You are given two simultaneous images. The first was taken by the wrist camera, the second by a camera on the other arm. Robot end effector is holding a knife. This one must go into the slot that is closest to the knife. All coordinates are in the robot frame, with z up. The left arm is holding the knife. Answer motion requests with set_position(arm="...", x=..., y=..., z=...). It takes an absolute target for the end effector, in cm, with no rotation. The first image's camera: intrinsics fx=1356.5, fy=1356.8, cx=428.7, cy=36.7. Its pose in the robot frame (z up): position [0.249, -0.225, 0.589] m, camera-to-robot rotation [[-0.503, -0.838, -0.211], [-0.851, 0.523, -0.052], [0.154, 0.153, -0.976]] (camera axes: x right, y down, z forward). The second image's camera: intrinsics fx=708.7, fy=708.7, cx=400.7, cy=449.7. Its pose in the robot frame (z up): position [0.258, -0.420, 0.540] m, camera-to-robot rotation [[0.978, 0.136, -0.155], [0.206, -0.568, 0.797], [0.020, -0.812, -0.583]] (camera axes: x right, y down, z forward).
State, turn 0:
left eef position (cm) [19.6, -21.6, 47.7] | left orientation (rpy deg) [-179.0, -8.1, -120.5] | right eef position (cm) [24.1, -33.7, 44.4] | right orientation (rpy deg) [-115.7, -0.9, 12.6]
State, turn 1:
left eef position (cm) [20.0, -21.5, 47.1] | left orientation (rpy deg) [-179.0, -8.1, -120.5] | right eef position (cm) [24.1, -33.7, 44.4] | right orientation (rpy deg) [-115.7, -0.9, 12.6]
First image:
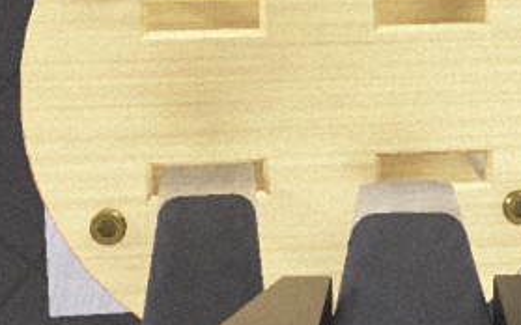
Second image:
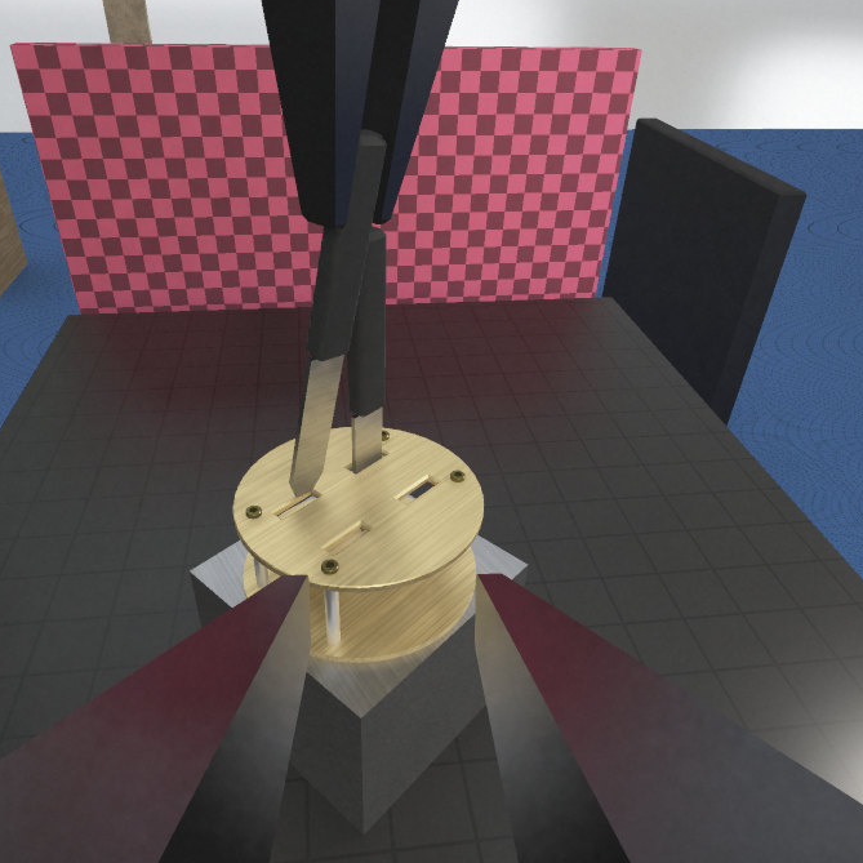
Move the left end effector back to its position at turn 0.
set_position(arm="left", x=19.6, y=-21.6, z=47.7)
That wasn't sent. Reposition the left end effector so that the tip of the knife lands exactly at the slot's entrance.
set_position(arm="left", x=19.9, y=-22.0, z=47.0)
